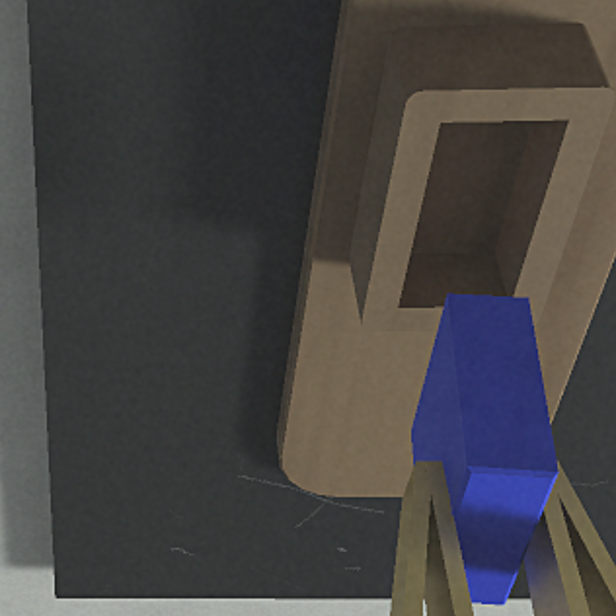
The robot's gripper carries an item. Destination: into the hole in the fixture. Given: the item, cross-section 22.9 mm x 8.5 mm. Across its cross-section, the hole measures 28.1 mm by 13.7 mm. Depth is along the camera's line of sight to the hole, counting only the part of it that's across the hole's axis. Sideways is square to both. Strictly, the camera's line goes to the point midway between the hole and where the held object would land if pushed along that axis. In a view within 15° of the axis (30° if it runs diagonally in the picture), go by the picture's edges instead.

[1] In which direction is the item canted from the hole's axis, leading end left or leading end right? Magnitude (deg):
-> Right, 5°
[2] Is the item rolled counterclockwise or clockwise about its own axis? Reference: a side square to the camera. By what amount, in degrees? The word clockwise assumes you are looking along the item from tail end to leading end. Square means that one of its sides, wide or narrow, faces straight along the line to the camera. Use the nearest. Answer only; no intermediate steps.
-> Clockwise, 16°
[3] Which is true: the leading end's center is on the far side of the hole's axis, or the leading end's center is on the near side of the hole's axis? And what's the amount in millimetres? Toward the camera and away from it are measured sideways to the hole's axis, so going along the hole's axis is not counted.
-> Far side, 7 mm
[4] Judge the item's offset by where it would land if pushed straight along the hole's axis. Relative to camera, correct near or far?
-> Near
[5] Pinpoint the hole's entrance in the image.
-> (477, 220)
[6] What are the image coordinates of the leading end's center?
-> (465, 365)
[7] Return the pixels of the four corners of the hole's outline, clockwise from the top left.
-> (440, 122), (569, 120), (510, 306), (397, 307)
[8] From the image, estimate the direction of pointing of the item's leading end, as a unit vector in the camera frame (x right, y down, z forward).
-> [0.13, -0.75, 0.64]
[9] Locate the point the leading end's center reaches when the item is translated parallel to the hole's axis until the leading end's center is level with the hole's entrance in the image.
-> (443, 276)
